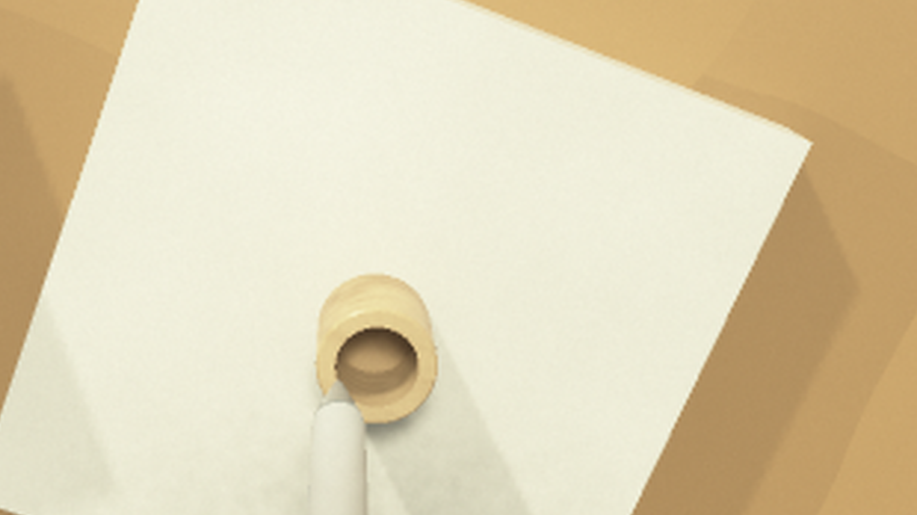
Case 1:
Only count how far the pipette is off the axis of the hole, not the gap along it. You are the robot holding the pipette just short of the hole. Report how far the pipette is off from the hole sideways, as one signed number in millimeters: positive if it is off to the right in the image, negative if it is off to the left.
-5.4 mm

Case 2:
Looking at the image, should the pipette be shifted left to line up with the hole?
No
